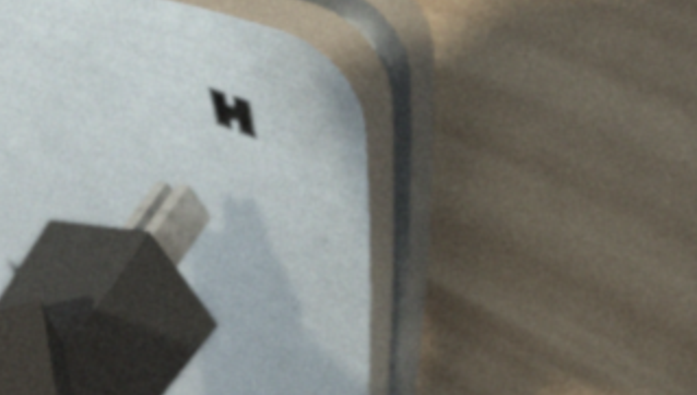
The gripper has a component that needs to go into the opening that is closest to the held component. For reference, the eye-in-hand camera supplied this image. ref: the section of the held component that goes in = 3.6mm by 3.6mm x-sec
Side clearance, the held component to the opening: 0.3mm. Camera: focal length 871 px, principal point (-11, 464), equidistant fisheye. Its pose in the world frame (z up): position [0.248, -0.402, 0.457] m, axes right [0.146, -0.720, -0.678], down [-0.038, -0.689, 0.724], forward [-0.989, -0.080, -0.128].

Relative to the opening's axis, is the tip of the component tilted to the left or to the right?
left
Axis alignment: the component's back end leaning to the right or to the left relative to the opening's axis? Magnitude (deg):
right, 7.7°
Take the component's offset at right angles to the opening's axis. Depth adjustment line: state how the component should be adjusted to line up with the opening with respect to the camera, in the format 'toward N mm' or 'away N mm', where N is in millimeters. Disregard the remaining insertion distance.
away 0.6 mm
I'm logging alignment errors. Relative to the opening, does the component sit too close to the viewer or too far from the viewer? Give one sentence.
It sits too close to the viewer.
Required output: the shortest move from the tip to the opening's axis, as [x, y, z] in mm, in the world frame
[-0.7, 2.1, 0.0]
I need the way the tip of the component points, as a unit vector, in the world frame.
[0.02, 0.13, -0.99]
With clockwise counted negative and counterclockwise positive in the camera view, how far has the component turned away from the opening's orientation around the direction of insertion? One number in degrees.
+18.1°
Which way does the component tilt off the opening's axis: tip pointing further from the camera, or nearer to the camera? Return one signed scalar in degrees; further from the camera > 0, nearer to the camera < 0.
-1.3
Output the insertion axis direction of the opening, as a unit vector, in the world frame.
[0.00, 0.00, -1.00]
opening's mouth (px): (232, 113)
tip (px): (184, 198)
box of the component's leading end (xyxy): [158, 181, 209, 216]
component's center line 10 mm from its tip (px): (114, 296)
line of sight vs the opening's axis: 54.9°
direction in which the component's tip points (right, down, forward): [0.58, -0.81, 0.10]
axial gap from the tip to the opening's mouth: 9.6 mm
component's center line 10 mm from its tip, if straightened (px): (101, 284)
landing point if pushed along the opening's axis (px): (253, 127)
